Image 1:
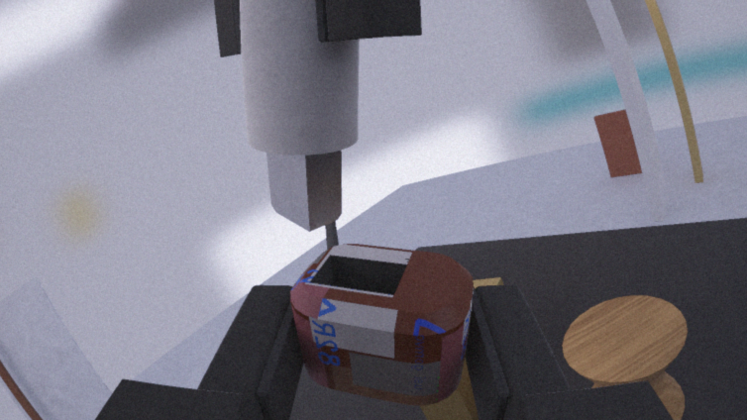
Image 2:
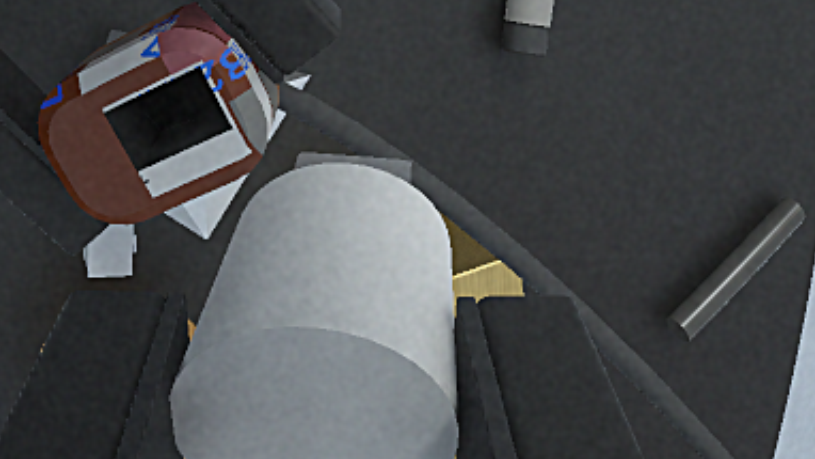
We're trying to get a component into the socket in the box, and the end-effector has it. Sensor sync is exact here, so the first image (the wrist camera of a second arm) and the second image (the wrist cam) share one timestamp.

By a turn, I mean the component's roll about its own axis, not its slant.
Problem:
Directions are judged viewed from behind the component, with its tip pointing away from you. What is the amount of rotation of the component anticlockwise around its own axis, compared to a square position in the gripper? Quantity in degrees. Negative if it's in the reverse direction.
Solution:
-2

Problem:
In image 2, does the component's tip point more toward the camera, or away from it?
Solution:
Away

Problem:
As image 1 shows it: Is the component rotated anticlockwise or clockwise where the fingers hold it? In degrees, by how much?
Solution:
Clockwise, 2°
